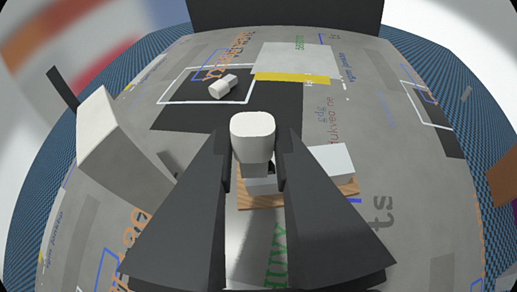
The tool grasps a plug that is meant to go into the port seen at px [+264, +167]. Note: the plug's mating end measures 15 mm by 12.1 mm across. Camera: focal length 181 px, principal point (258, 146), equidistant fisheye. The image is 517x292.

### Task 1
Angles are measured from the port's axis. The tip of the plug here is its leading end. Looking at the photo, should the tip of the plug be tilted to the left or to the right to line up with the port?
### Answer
To the right.
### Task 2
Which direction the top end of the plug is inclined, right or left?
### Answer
It is inclined to the right.
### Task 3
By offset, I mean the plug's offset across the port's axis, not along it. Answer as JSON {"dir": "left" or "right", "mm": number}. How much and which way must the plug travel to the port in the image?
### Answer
{"dir": "right", "mm": 6.7}
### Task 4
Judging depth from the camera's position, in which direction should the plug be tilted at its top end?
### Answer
Toward the camera's position
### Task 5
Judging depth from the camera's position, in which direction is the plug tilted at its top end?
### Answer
Away from the camera's position
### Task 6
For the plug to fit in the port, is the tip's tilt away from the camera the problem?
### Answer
No
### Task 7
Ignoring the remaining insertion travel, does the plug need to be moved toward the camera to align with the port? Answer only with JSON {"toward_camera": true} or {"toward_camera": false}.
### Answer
{"toward_camera": false}
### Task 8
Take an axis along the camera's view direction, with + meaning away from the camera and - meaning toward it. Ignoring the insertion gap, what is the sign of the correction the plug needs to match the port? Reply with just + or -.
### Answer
+
